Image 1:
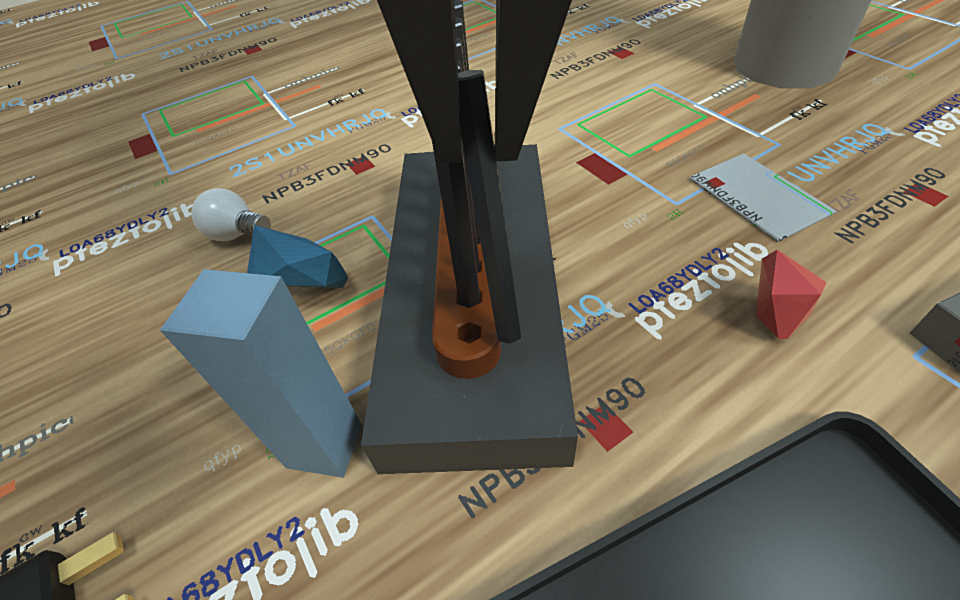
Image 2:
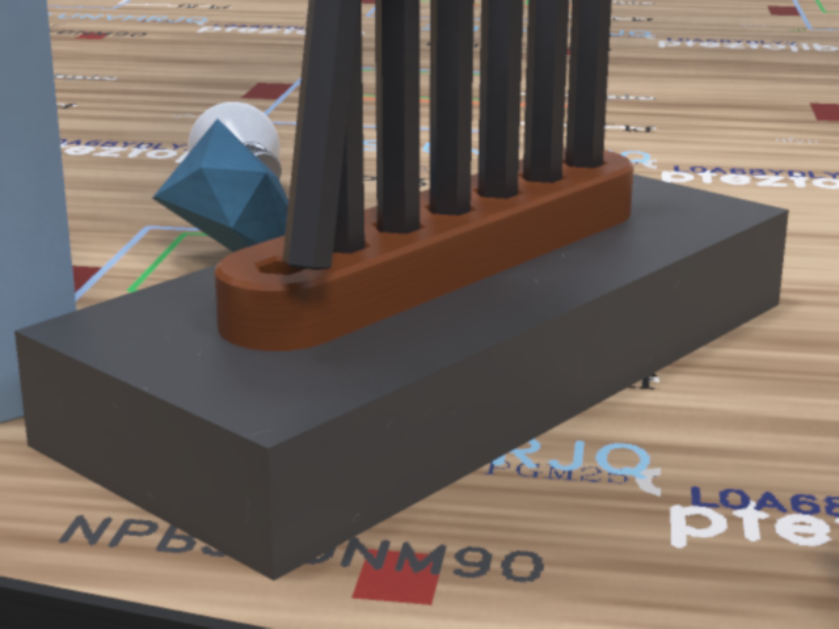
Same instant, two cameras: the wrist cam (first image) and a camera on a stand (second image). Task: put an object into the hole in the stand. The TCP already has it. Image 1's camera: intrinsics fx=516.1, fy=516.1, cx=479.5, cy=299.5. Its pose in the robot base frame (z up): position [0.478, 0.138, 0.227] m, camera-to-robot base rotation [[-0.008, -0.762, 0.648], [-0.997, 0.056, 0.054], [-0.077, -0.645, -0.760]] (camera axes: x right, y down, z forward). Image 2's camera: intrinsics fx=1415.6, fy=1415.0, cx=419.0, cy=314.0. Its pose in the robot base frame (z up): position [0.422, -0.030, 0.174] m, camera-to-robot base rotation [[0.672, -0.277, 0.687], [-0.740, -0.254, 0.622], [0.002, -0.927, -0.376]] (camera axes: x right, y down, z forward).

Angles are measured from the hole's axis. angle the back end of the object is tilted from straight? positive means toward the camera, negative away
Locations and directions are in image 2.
-13°
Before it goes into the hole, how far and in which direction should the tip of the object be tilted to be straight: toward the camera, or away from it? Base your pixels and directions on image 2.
13° away from the camera
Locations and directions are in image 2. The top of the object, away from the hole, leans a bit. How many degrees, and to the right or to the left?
8° to the right
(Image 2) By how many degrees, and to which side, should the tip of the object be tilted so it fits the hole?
8° to the right
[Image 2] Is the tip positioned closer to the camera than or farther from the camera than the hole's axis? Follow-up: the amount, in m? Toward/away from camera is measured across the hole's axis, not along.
closer, 0.0147 m
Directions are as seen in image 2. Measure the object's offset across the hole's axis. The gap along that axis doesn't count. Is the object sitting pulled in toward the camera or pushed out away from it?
Pulled in toward the camera, 14.7 mm.
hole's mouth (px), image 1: [469, 331]
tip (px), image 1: [509, 336]
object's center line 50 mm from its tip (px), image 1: [487, 195]
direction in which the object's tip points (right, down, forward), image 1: [0.15, 0.81, 0.57]
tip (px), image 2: [306, 266]
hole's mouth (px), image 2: [282, 265]
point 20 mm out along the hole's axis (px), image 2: [278, 159]
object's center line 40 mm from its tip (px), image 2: [330, 31]
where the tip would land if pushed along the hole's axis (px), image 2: [307, 293]
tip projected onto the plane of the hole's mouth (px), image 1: [510, 345]
